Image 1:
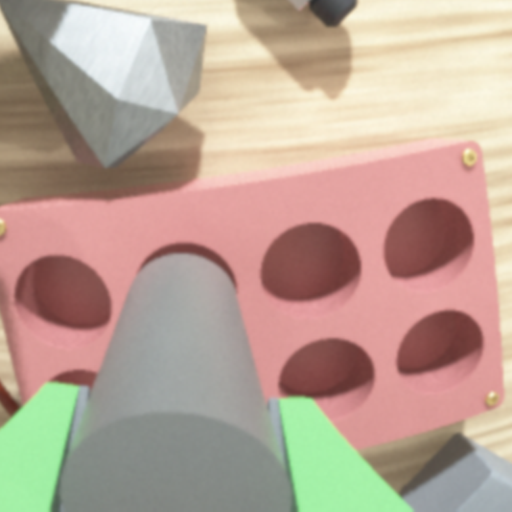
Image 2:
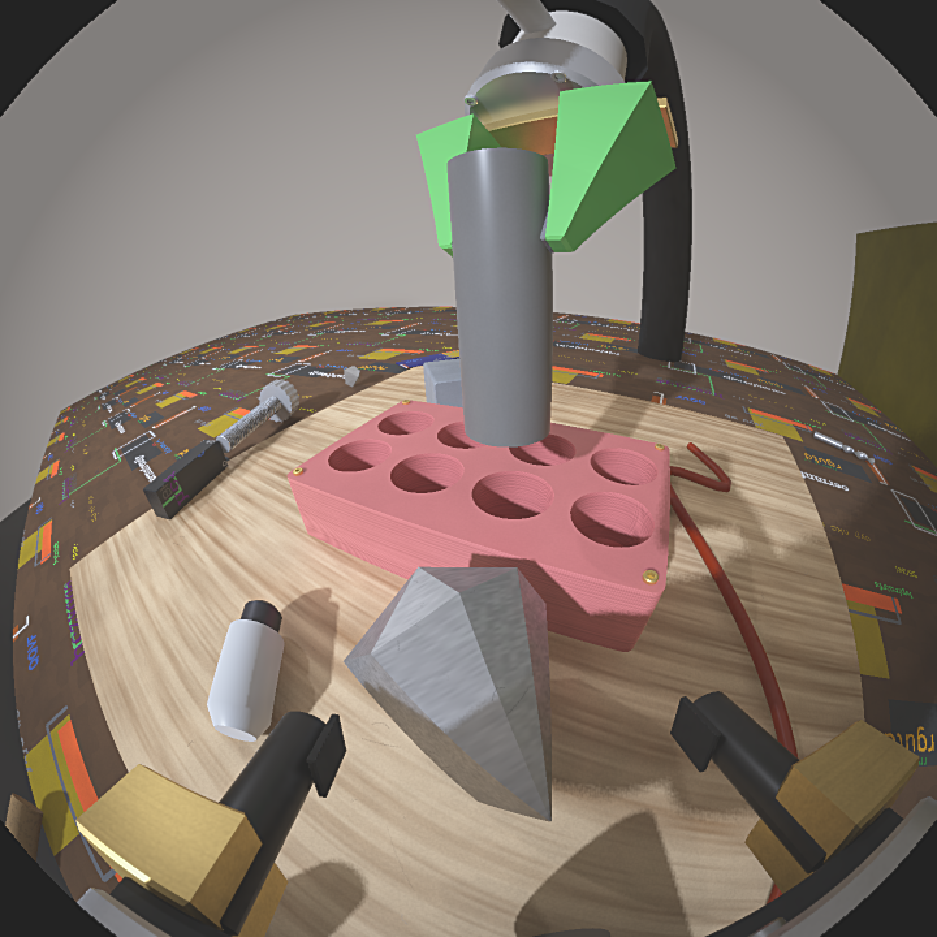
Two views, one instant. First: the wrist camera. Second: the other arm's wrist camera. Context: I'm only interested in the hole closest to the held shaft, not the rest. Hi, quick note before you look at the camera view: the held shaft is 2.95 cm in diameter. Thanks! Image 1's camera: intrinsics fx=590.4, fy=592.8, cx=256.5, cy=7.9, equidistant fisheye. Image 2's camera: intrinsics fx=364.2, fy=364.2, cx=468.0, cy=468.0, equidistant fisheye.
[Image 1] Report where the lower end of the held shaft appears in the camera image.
x=182, y=306
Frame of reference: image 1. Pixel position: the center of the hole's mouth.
x=185, y=291
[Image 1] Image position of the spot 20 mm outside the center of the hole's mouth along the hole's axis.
x=183, y=311
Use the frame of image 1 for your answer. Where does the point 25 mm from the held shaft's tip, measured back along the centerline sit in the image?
x=180, y=340
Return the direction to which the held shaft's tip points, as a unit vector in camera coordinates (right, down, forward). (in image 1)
[-0.11, 0.18, 0.98]
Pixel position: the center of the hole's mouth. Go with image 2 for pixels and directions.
x=513, y=492
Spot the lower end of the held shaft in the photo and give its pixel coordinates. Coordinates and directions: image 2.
x=507, y=427
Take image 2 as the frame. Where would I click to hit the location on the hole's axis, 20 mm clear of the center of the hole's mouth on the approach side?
x=514, y=448
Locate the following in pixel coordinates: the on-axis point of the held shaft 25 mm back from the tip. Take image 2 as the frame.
x=506, y=356
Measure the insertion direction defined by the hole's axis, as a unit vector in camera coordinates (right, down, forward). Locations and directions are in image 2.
[0.04, 0.85, 0.52]
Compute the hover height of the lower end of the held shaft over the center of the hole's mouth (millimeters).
30.4
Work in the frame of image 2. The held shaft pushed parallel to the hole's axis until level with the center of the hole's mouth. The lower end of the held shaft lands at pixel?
x=506, y=498
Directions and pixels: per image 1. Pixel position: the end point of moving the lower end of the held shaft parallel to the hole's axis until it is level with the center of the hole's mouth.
x=186, y=277
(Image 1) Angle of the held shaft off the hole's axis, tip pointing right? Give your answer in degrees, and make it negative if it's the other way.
-1
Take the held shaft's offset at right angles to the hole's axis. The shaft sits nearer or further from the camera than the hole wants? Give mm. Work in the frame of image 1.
Nearer, 4.8 mm.
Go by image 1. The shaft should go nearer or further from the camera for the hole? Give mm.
Further, 4.8 mm.
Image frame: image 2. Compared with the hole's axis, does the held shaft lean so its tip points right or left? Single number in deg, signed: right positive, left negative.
+1
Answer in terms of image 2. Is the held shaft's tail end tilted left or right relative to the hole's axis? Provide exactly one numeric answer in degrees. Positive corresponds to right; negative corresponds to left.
-1
